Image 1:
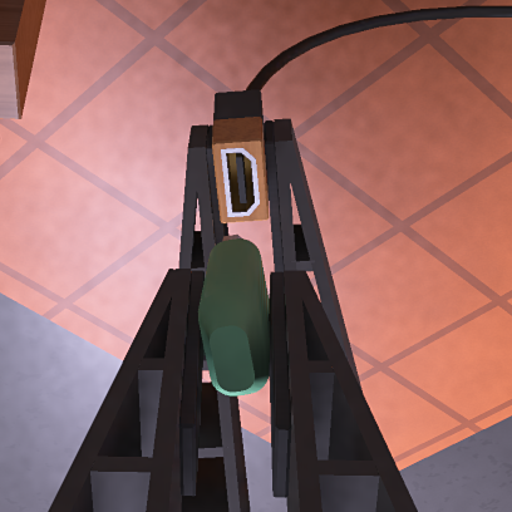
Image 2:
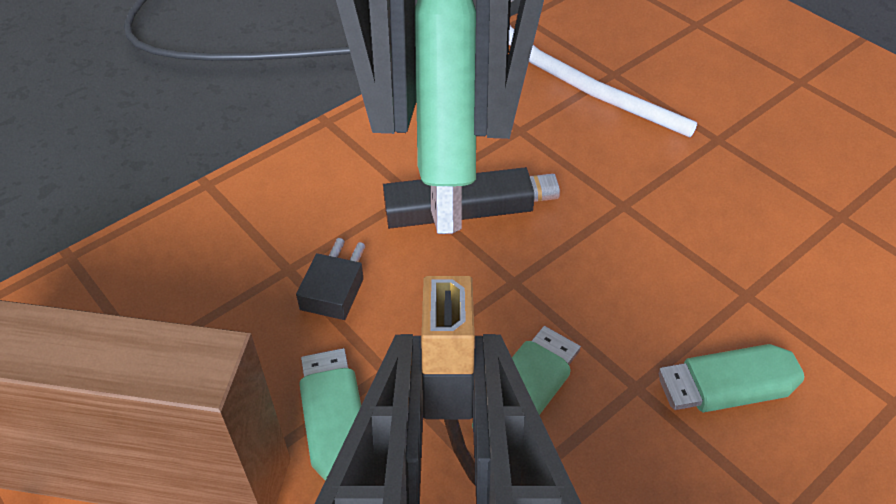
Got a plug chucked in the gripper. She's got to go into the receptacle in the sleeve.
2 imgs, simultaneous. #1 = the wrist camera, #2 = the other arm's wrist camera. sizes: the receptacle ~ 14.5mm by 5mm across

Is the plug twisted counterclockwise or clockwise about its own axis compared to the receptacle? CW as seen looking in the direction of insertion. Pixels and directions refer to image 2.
counterclockwise
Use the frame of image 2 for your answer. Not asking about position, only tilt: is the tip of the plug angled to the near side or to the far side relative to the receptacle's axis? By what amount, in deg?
17 degrees to the near side
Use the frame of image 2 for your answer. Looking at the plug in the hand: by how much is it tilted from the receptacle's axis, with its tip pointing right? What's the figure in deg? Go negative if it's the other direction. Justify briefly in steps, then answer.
Tip at [446, 222]
30 mm back along its center line: [445, 56]
If it were straight, that would be at [446, 70]
The difference has a component of 1.2 px left
At about 5.95 px/mm, that's 1.2 / 5.95 = 0.2 mm
Its back end leans asin(0.2 / 30) = 0° that way
Final answer: 0
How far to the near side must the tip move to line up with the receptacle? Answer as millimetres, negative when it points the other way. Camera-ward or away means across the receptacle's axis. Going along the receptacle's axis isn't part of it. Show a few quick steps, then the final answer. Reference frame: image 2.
Image 2: tip at [446, 222], receptacle at [447, 304]
Image 1: tip at [241, 268], receptacle at [241, 182]
Let g be the gap along the axis, d the offset away from image 2's camera, and s the offset to the right in image 2
s ≈ -0.3 mm
In image 2 it looks 15.1 mm out along the axis: 0.77 g + 0.63 d = 15.1
In image 1 it looks 16.5 mm out along the axis: 0.51 g - 0.86 d - 0.08 s = 16.5
Solving: g = 23.8 mm, d = -5.1 mm
Final answer: -5.1
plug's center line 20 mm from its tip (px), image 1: [237, 305]
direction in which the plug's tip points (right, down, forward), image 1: [0.05, -0.25, 0.97]
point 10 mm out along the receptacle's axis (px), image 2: [447, 265]
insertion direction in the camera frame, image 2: [0.00, 0.81, 0.59]
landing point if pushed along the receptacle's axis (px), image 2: [446, 320]
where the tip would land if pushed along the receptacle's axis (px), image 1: [241, 203]
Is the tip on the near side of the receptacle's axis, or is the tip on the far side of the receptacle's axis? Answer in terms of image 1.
far side
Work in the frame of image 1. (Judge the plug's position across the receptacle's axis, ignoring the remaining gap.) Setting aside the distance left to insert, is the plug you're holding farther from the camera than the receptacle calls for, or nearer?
Farther
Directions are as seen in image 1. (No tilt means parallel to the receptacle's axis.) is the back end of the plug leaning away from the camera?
no
